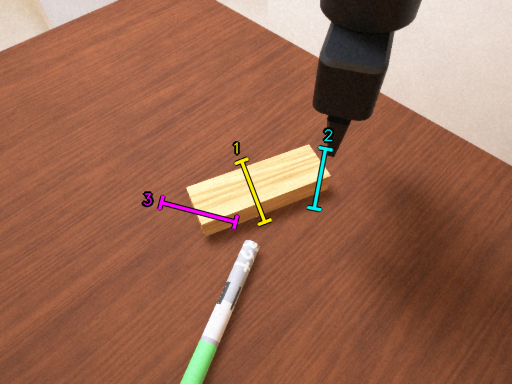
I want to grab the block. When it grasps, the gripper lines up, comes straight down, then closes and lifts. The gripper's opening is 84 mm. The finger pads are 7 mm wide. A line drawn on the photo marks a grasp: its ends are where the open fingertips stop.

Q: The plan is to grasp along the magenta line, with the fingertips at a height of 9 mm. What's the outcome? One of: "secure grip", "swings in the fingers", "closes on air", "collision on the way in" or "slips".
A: collision on the way in
